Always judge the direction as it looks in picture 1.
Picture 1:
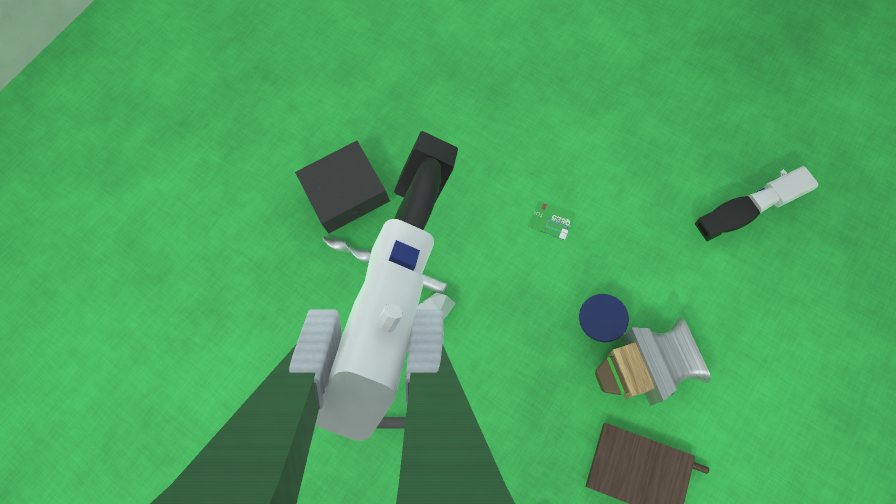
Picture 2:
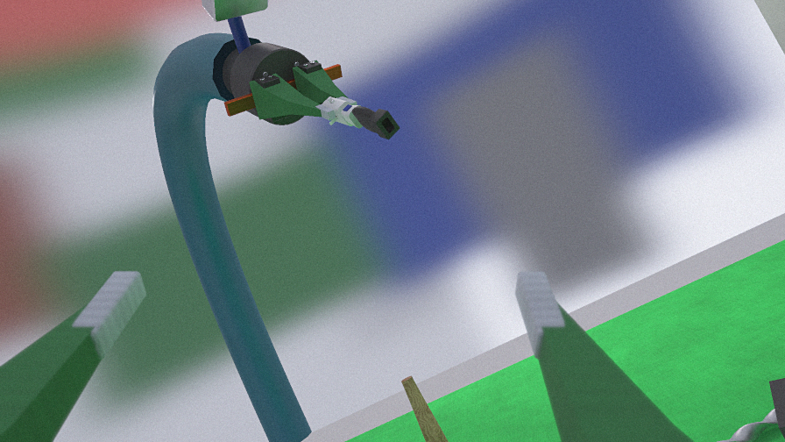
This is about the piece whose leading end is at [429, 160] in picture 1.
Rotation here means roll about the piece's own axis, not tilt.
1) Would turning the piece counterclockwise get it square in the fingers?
Yes

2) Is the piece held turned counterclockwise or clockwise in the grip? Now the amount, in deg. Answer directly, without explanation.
Clockwise, 25°

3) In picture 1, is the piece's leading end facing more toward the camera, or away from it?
Away
